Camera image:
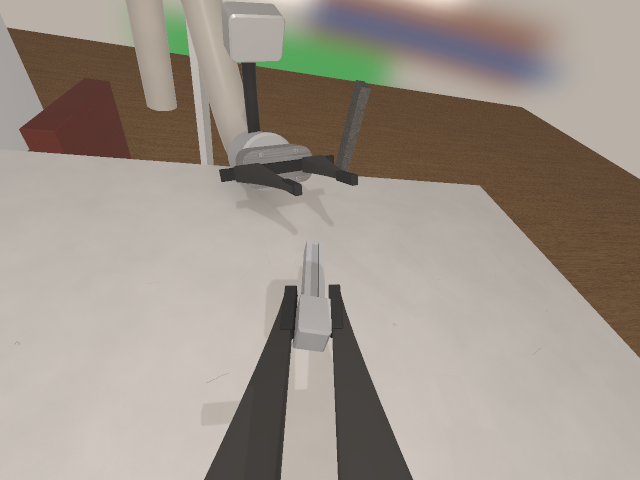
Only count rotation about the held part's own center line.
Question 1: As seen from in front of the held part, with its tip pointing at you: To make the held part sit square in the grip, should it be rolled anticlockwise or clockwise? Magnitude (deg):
15° clockwise
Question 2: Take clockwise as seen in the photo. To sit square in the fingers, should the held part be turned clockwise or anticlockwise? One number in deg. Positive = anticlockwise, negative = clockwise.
15
